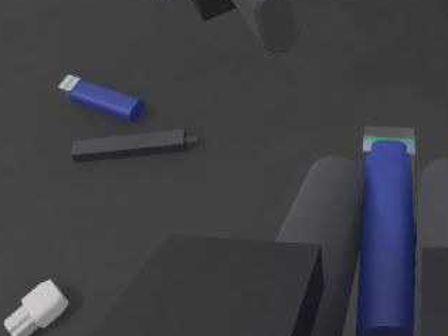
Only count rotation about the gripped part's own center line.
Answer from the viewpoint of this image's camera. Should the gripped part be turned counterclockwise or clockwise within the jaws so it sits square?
counterclockwise

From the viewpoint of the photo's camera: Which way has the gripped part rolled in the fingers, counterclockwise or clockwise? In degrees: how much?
clockwise, 4.5°

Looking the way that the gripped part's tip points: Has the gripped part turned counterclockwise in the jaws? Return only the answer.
no
